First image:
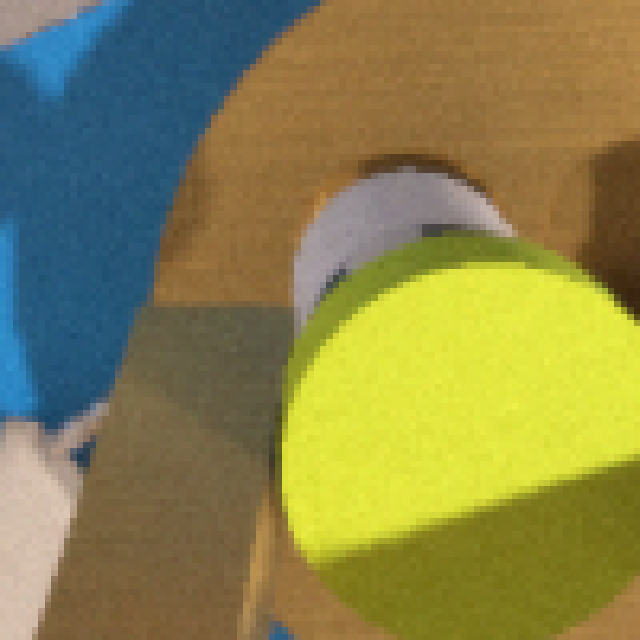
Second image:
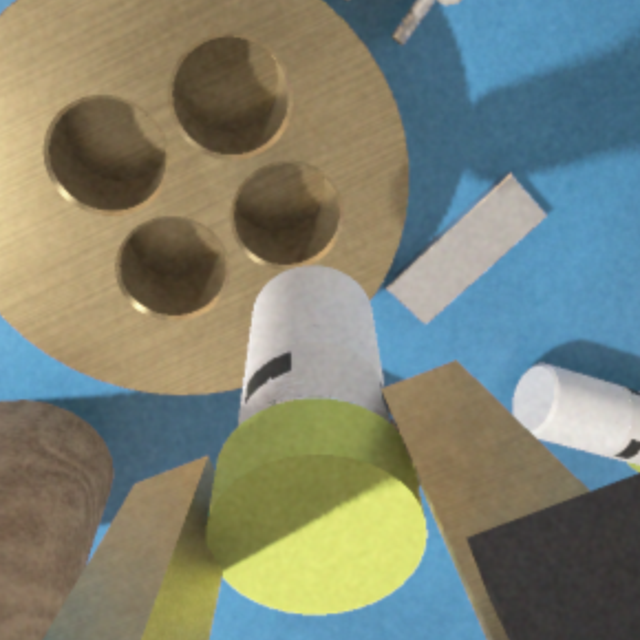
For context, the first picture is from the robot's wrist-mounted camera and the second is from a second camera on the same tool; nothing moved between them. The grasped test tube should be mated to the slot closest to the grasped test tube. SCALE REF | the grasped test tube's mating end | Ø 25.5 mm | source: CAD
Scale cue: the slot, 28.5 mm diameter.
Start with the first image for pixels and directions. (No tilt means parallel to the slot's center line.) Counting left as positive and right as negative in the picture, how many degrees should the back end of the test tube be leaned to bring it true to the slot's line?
8°
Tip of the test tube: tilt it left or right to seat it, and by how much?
Right by 8°
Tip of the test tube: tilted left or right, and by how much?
Left by 8°
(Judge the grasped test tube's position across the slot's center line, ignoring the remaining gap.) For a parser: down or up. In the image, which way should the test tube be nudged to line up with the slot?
down
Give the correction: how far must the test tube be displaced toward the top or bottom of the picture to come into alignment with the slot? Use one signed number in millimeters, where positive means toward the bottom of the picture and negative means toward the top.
+5.9 mm
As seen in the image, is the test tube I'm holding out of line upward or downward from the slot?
upward
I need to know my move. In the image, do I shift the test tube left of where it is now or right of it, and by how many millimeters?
Left of it, 2.2 mm
